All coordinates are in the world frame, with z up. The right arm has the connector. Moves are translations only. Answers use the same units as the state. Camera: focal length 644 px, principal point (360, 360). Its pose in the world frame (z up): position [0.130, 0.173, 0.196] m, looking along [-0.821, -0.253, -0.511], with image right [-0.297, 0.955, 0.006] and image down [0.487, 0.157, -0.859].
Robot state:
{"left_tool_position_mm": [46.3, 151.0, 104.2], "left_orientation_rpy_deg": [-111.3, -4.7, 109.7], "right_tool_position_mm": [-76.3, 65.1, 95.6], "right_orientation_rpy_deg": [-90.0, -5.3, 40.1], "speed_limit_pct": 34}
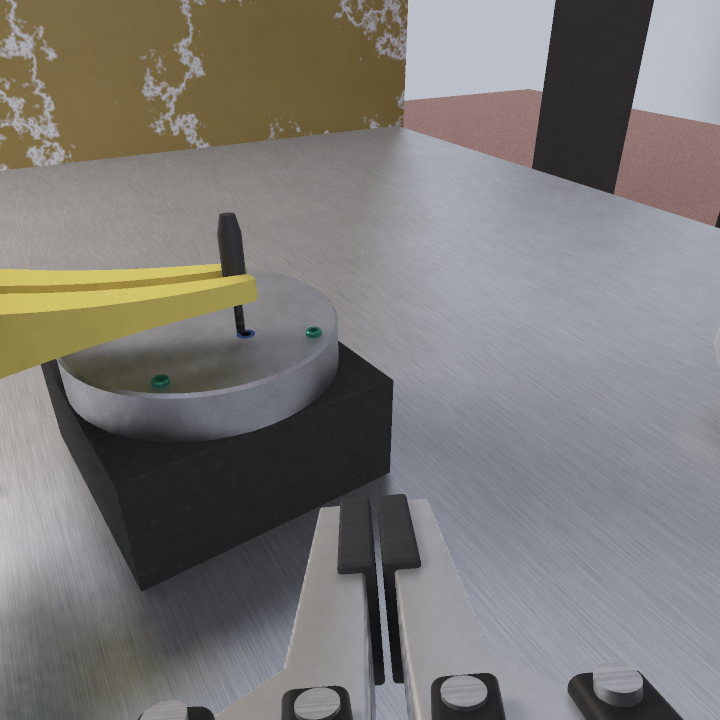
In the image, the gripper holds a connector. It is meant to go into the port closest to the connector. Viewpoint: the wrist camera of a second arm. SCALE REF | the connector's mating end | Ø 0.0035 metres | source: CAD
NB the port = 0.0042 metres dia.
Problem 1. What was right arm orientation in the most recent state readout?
[-90.0, -5.3, 40.1]
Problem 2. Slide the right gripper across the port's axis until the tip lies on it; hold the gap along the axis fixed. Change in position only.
[-3.7, -0.1, 0.0]
